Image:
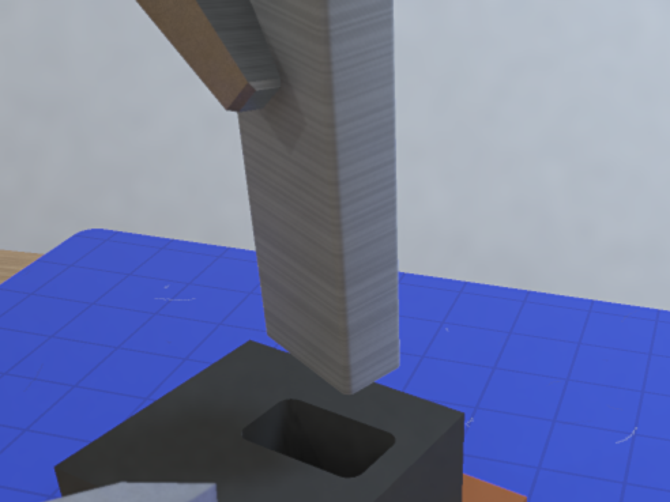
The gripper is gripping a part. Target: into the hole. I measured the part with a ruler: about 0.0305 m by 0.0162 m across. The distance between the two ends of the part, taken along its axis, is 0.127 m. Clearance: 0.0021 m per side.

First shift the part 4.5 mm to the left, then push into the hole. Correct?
No. Swing the part's tail end 8° away from the viewer, pivoting on its lower end. Twist it 16° anticlockwise, as seen from its tail end. Then make that move, and guide it straight in.
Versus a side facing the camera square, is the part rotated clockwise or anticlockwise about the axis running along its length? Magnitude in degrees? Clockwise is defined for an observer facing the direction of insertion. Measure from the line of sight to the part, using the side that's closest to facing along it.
36° anticlockwise
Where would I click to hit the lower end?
(332, 348)
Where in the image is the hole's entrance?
(318, 436)
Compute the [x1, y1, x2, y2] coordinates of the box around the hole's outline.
[234, 395, 402, 482]
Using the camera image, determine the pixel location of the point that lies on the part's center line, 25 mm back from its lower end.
(325, 257)
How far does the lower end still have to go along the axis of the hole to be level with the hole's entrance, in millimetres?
24.0 mm
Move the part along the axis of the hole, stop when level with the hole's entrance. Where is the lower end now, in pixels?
(337, 433)
